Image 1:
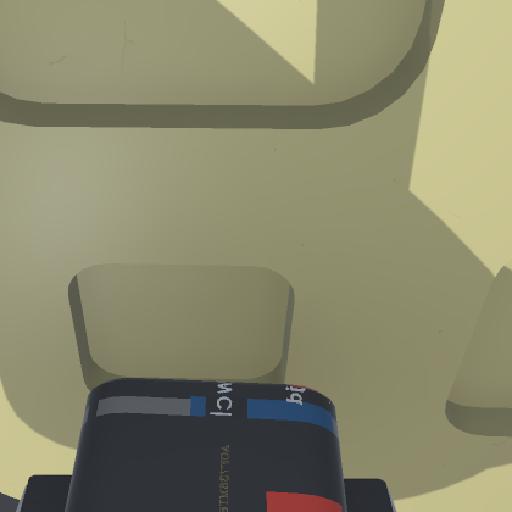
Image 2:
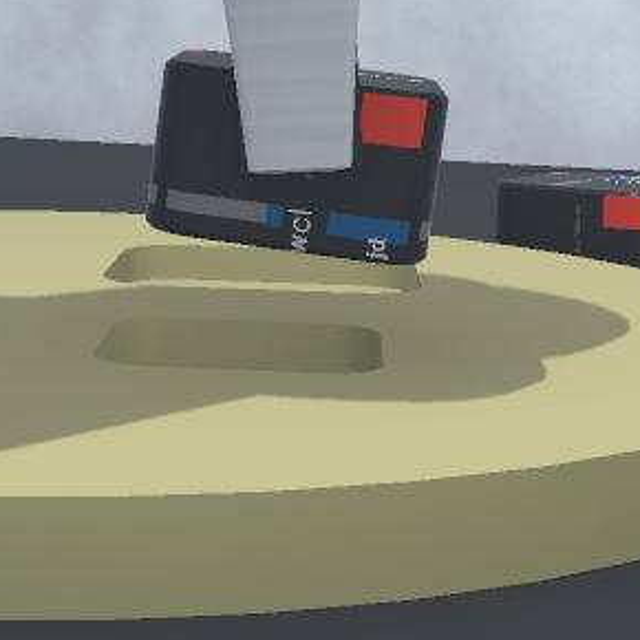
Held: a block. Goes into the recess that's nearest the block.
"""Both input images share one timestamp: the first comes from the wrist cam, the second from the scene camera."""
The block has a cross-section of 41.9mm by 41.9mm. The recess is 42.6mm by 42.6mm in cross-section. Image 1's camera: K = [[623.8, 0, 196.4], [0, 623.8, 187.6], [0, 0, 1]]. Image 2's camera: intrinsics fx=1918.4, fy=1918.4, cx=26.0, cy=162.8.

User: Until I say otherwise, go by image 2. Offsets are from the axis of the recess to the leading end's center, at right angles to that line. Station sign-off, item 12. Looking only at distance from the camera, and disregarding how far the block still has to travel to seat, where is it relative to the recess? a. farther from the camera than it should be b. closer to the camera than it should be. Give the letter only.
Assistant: a

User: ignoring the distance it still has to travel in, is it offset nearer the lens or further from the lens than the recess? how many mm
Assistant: further from the lens, 5.7 mm

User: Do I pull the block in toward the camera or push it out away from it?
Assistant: Pull it in toward the camera, 5.7 mm.

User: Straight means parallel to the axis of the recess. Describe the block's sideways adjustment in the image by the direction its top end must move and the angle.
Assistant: Left, 6°

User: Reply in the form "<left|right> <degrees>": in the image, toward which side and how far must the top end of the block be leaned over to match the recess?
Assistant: left 6

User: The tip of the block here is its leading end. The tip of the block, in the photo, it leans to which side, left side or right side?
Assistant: left

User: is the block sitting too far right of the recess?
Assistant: yes

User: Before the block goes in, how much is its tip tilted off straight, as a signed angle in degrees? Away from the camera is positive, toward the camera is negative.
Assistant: +2°

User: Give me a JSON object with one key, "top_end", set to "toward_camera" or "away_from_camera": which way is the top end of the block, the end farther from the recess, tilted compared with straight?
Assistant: {"top_end": "toward_camera"}
